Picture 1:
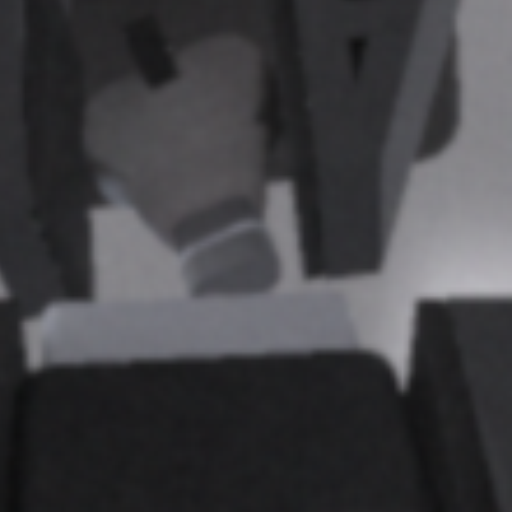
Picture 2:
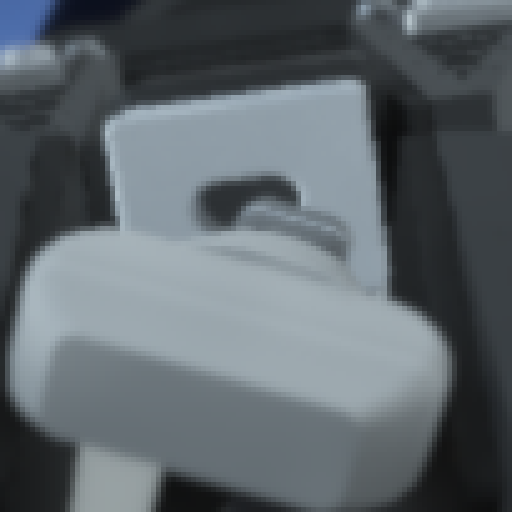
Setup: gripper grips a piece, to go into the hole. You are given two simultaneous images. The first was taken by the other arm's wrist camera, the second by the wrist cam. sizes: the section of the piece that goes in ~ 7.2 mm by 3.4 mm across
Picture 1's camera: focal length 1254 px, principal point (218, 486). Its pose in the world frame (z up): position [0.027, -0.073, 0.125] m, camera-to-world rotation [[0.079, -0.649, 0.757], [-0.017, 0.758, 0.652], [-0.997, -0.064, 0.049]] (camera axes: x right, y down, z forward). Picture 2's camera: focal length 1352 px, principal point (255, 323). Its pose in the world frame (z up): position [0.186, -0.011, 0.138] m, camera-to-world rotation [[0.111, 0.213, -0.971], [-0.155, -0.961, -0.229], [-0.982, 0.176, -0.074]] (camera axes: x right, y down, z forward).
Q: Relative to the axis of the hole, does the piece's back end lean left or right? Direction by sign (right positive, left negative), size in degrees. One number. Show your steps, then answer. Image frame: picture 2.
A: Tip at (297, 232)
30 mm back along its center line: (221, 378)
If it were straight, that would be at (278, 363)
The difference has a component of 57.6 px left
At about 24.85 px/mm, that's 57.6 / 24.85 = 2.3 mm
Its back end leans asin(2.3 / 30) = 4° that way, so its tip points right
So: -4

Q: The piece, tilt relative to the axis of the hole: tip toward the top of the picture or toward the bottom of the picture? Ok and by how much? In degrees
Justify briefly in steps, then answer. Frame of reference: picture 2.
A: Tip at (297, 232)
30 mm back along its center line: (221, 378)
If it were straight, that would be at (278, 363)
The difference has a component of 17.2 px toward the bottom of the picture
At about 23.96 px/mm, that's 17.2 / 23.96 = 0.7 mm
Its back end leans asin(0.7 / 30) = 1° that way, so its tip points toward the top of the picture
So: up, 1°

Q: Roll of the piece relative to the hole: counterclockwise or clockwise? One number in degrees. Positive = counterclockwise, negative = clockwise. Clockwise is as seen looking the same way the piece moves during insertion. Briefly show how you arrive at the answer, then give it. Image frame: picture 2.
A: Across its tip, its midline runs from (241, 217) to (352, 247)
Matched to the hole, that would run from (240, 239) to (354, 226)
So it's rolled about 22° clockwise
So: -22

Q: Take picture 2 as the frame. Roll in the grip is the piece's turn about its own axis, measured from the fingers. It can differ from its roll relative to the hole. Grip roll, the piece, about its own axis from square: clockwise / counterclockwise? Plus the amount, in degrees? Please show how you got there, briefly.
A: Across its tip, its midline runs from (241, 217) to (352, 247)
Square in the fingers, that would run from (240, 231) to (354, 234)
So it's rolled about 14° clockwise
So: clockwise, 14°
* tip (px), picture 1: (236, 285)
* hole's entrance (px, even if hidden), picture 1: (197, 392)
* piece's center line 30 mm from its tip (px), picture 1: (176, 106)
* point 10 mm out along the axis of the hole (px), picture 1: (186, 307)
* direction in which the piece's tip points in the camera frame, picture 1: [0.17, 0.65, -0.74]
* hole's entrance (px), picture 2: (248, 207)
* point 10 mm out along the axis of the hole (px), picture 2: (238, 231)
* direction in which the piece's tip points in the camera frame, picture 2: [0.13, -0.26, 0.96]
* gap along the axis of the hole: 12.4 mm
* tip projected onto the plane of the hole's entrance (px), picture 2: (301, 202)
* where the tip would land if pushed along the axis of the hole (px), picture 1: (255, 387)
